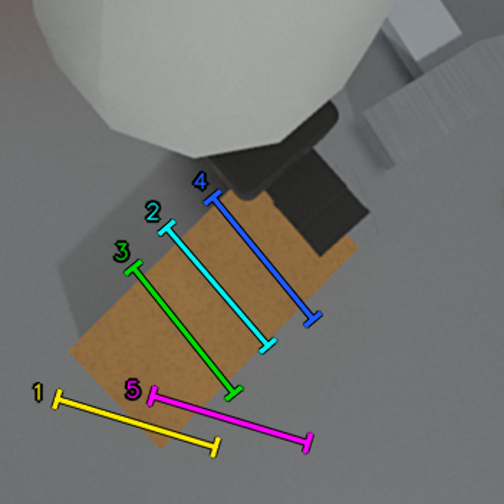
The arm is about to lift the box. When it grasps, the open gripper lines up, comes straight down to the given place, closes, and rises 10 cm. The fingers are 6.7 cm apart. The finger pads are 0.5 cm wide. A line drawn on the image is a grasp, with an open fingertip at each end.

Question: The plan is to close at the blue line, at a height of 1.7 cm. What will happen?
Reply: It's held firmly, and lifts cleanly.
